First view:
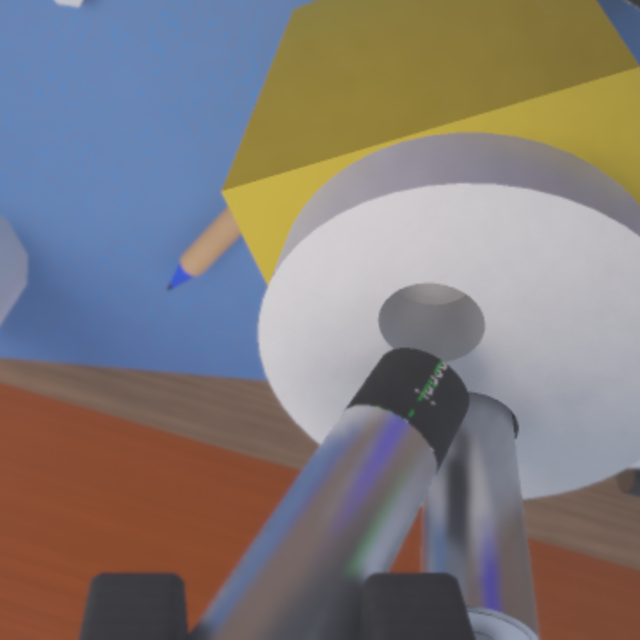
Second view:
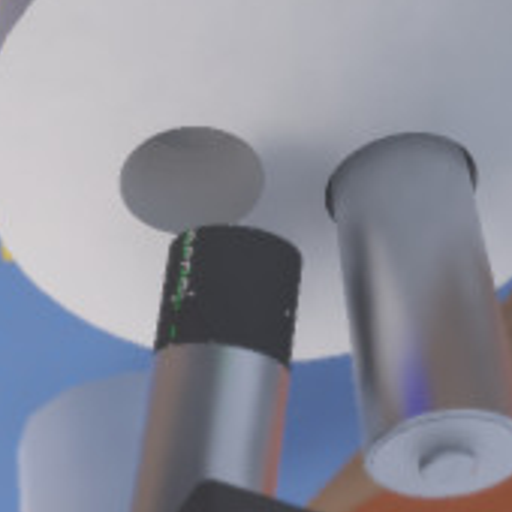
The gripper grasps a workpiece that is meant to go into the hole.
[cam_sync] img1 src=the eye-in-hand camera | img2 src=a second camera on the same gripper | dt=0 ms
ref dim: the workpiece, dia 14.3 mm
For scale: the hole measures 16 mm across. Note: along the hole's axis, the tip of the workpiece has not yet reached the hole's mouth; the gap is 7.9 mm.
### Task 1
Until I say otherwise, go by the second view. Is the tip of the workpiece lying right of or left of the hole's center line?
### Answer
right
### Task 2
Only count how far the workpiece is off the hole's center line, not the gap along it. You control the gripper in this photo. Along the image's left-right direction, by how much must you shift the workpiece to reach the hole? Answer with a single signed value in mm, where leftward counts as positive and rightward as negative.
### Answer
+5 mm
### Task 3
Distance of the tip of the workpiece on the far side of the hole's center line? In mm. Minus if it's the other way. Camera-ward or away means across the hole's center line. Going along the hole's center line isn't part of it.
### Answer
3
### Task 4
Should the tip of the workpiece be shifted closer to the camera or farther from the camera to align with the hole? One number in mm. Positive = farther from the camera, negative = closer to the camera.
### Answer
-3
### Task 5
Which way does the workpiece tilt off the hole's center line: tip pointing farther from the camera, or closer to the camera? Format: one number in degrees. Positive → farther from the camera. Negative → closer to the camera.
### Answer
-18
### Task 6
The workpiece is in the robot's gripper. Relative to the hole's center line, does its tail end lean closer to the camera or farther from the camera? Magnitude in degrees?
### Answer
18° farther
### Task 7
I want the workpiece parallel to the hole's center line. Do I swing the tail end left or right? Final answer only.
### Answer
right
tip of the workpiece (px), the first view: [422, 385]
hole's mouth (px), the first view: [430, 324]
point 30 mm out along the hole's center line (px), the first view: [427, 489]
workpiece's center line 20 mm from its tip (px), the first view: [363, 483]
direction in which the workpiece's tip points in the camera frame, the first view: [0.58, -0.47, 0.67]
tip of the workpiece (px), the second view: [235, 253]
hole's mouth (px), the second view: [191, 183]
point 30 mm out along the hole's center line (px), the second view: [193, 405]
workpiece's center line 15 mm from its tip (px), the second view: [217, 384]
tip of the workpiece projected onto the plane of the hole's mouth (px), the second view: [233, 201]
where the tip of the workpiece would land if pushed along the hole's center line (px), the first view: [423, 350]
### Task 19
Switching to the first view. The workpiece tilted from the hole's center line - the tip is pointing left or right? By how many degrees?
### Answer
20° right
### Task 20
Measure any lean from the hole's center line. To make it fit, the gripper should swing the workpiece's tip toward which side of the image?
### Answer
Left
